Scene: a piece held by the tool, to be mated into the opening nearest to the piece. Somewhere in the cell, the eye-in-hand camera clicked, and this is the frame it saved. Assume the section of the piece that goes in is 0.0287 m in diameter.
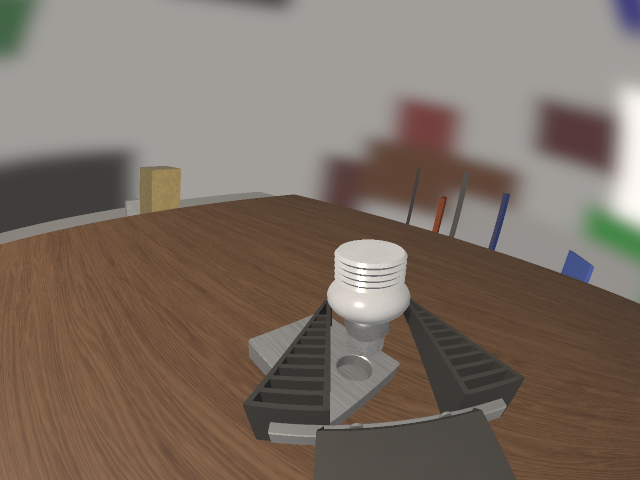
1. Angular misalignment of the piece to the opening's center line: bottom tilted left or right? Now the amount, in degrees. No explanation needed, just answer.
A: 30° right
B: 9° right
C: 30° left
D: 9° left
B
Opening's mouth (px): (354, 366)
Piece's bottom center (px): (364, 344)
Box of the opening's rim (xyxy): [337, 354, 372, 380]
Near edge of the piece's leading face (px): (361, 356)
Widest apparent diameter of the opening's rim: 36 px
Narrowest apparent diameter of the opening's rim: 25 px
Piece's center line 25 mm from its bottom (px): (367, 319)
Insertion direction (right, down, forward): [-0.15, 0.94, 0.30]
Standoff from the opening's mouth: 26 mm
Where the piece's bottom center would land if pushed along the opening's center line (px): (357, 367)
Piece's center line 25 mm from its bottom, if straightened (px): (372, 319)
